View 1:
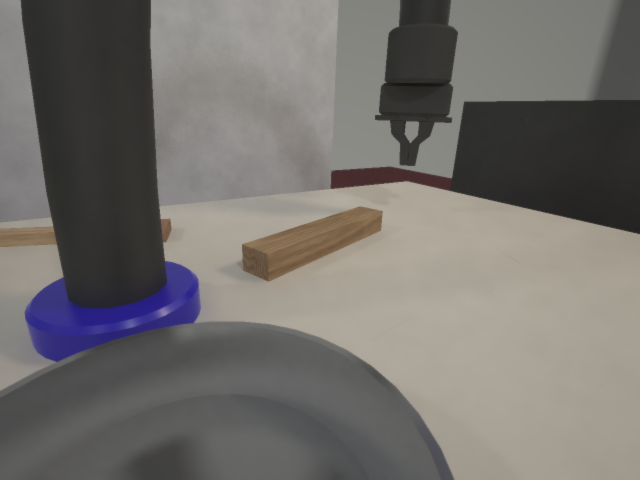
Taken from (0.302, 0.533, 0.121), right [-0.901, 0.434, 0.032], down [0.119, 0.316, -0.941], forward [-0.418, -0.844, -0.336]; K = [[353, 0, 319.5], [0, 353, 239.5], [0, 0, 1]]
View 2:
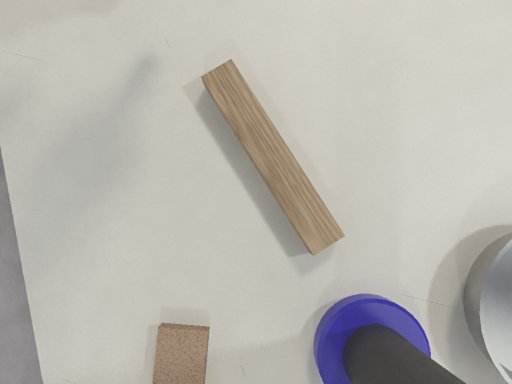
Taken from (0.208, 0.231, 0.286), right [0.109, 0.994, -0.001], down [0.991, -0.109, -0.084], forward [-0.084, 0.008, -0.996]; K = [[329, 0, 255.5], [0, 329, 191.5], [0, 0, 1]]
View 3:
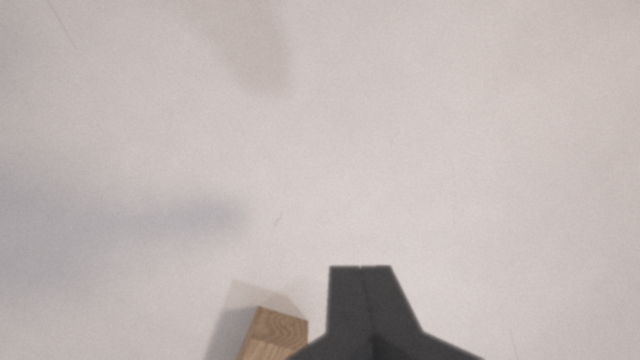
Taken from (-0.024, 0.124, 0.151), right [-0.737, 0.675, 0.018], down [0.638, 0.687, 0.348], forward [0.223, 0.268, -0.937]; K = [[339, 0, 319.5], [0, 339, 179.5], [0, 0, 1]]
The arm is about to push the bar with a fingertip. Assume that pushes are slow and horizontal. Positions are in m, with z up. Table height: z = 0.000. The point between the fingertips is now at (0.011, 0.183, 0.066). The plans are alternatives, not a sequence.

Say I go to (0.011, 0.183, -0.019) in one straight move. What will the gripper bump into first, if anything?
The table

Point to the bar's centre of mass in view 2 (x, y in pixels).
(270, 157)

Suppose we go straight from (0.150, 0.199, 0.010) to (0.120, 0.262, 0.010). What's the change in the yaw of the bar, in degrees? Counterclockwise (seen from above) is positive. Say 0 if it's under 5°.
-33

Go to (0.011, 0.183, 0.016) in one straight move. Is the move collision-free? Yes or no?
Yes

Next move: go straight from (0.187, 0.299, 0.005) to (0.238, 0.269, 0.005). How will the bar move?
It slides, and turns clockwise by about 20° (seen from above).

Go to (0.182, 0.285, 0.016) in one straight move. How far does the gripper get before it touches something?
About 0.179 m

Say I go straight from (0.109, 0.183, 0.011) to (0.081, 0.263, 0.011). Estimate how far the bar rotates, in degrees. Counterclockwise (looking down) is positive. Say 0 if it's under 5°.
-36

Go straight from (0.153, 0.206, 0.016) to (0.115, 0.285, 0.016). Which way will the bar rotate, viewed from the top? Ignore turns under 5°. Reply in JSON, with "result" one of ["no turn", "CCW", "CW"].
{"result": "CW"}

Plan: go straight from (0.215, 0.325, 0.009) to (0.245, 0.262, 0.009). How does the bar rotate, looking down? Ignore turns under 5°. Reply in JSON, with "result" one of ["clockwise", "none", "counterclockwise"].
{"result": "clockwise"}

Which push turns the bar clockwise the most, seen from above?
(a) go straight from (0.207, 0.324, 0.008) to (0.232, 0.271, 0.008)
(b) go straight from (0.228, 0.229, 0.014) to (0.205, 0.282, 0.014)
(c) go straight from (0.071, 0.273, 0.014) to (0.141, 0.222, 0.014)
(a)
